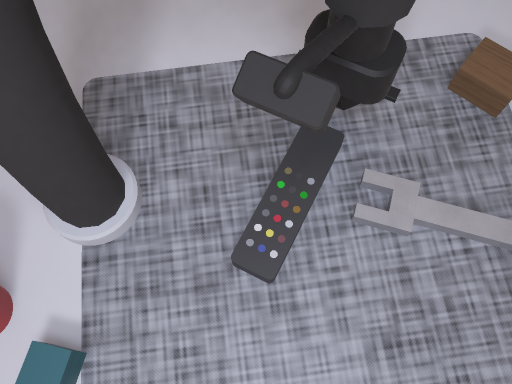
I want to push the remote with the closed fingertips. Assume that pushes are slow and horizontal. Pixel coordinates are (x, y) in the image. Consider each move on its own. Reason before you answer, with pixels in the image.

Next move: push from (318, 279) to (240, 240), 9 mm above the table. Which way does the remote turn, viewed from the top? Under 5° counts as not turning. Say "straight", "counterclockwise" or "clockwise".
Center of mass: (289, 196)
Looking along the push, its line passes 60 mm left of the center of mass.
Pushing on the left turns it clockwise.
Answer: clockwise

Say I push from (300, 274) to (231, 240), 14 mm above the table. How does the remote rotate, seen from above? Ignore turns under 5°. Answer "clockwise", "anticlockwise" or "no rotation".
Center of mass: (289, 196)
Looking along the push, its line passes 65 mm left of the center of mass.
Pushing on the left turns it clockwise.
Answer: clockwise

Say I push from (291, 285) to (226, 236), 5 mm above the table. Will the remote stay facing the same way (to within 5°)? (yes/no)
Center of mass: (289, 196)
Looking along the push, its line passes 67 mm left of the center of mass.
Pushing on the left turns it clockwise.
Answer: no
